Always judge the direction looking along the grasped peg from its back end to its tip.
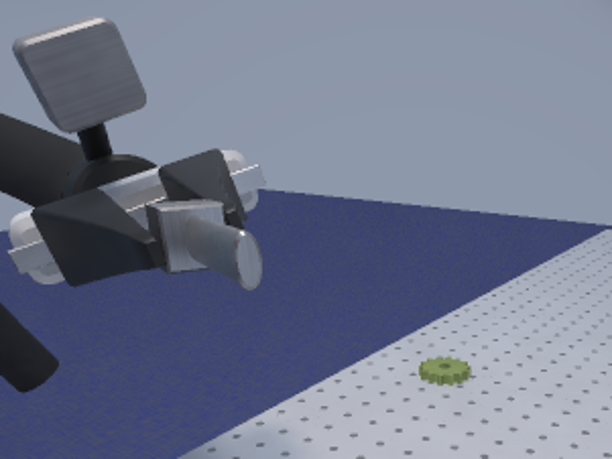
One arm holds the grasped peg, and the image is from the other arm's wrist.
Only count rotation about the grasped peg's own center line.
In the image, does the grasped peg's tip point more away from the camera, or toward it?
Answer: toward

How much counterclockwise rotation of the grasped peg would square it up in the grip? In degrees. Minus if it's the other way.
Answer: -15
